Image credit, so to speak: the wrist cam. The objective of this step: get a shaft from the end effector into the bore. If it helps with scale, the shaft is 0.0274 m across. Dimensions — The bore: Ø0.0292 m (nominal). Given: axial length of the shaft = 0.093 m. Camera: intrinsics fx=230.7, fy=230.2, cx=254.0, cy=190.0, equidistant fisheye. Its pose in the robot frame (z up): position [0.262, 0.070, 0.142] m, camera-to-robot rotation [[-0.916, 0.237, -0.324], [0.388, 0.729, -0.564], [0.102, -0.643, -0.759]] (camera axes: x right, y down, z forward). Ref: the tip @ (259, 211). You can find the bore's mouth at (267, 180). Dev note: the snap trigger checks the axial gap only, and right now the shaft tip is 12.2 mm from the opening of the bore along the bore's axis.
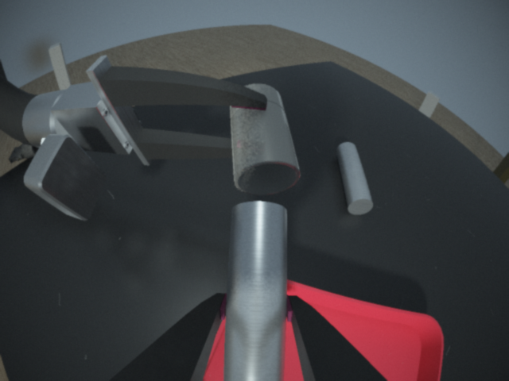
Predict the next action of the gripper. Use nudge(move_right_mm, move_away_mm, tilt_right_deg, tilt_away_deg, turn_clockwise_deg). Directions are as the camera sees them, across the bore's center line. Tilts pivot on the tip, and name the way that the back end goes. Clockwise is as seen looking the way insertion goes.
nudge(6.0, -8.7, 8, -2, 0)

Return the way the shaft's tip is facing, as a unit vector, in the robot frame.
[-0.38, -0.88, 0.27]

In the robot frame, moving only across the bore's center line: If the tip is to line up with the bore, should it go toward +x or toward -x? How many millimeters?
3.3 mm -x

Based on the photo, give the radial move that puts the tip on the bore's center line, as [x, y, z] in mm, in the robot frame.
[-3.3, 3.0, 9.5]

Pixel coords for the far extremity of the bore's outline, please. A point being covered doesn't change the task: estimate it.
(268, 193)

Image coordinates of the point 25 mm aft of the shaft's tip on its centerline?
(257, 261)

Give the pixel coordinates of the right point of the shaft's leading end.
(286, 211)

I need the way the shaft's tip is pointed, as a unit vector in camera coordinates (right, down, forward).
[0.03, -0.91, 0.42]

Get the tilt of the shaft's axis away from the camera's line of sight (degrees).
70

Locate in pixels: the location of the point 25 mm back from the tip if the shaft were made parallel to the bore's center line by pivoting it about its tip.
(265, 260)

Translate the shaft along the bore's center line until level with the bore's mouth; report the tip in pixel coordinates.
(256, 190)
